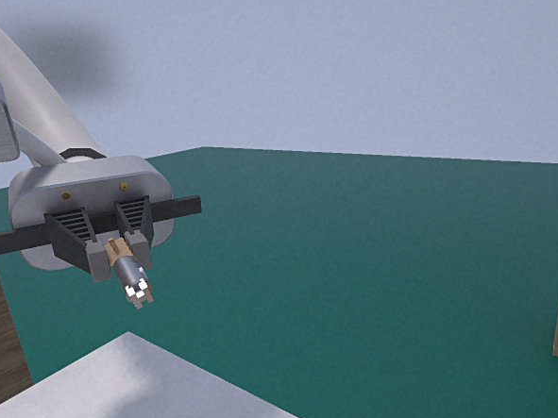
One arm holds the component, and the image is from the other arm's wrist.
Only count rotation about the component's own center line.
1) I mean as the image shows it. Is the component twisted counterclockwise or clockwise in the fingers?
counterclockwise

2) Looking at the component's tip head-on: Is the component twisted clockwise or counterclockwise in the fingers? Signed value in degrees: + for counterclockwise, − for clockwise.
15

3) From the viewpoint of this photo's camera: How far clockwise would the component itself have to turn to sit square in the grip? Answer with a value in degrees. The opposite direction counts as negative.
15
